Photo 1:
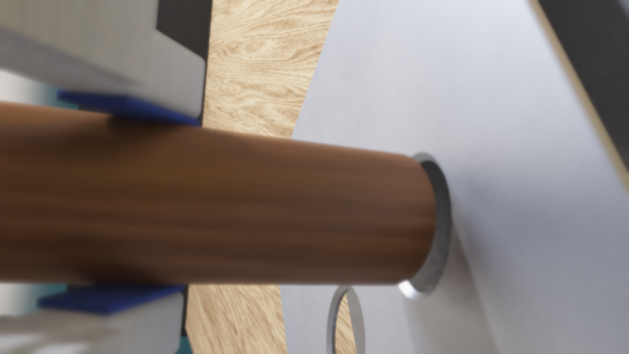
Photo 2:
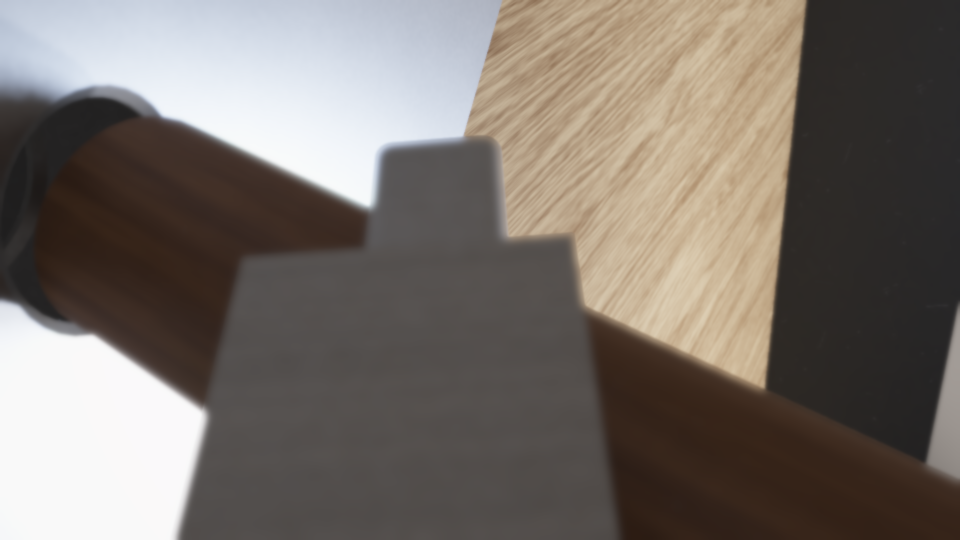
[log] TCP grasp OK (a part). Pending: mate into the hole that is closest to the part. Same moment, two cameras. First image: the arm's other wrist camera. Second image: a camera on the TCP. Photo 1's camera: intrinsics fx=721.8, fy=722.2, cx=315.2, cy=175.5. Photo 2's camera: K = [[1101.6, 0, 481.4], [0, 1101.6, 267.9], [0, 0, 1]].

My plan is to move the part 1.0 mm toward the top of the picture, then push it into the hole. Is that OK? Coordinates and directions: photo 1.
Not yet. That move goes the wrong way. Swing the part's rear end 16° away from the viewer, pivoting on its leading end. Move the part 1.0 mm toward the bottom of the picture. Then push it straight in.
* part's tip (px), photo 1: (391, 218)
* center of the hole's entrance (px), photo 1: (417, 225)
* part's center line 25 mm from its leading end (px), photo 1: (278, 211)
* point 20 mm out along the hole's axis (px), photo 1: (319, 220)
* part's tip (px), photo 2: (142, 226)
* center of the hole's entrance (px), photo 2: (100, 212)
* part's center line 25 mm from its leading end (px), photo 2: (289, 311)
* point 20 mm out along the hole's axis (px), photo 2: (245, 244)
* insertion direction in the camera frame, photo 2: [-0.90, -0.18, 0.40]
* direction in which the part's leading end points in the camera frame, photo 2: [-0.75, -0.35, 0.56]
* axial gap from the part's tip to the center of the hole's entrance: 5.4 mm
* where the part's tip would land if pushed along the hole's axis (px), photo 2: (104, 218)
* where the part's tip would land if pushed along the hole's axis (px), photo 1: (416, 220)
